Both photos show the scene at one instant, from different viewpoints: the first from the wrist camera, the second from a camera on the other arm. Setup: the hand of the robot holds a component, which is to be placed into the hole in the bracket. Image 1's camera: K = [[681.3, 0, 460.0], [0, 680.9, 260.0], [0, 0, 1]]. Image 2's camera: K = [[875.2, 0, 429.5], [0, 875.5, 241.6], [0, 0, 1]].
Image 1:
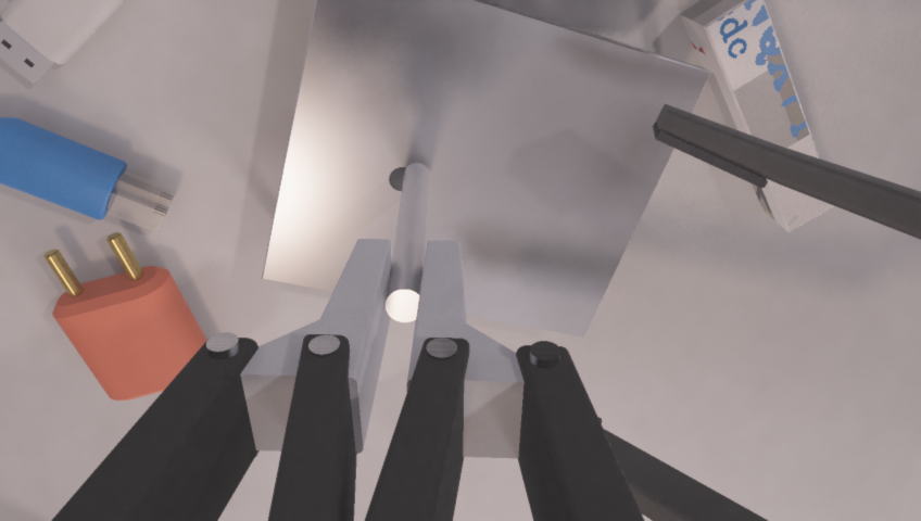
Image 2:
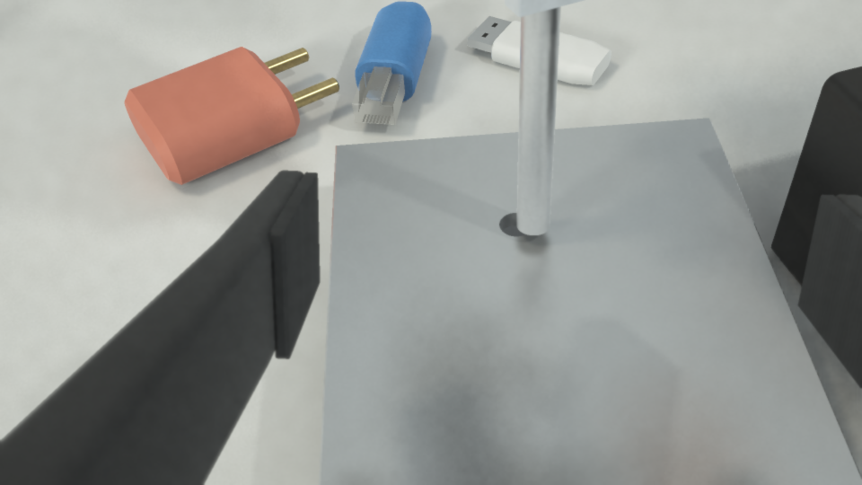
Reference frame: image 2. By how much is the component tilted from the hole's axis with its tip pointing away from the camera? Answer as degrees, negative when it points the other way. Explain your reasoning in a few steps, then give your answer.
If it were straight, the component would be seen about 45° from end-on
It's seen about 51° from end-on
Its back end leans 51 - 45 = 6° away from the camera, so its tip points toward the camera
Answer: -6

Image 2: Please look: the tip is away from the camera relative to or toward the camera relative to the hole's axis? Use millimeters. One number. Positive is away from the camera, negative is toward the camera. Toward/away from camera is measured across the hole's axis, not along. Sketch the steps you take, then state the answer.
Image 2: tip at (533, 224), hole at (516, 224)
Image 1: tip at (417, 175), hole at (402, 179)
Let g be the gap along the axis, d the offset away from image 2's camera, and s the offset to the right in image 2
s ≈ 3.6 mm
In image 2 it looks 0.0 mm out along the axis: 0.7 g + 0.71 d - 0.01 s = 0.0
In image 1 it looks 4.1 mm across the axis (right is positive): -0.87 d + 0.49 s = 4.1
Solving: g = 2.8 mm, d = -2.7 mm
Answer: -2.7
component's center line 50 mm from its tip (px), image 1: (408, 262)
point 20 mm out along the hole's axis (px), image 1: (406, 212)
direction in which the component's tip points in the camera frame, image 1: [-0.02, -0.47, 0.88]
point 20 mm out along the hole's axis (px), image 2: (517, 153)
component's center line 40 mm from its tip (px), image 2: (539, 53)
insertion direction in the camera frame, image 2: [0.06, 0.69, 0.72]
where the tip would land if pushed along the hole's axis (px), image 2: (533, 233)
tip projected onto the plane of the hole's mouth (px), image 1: (416, 171)

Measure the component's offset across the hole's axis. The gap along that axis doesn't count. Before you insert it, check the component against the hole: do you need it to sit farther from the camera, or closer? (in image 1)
Farther

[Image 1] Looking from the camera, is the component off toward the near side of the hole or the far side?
Near side
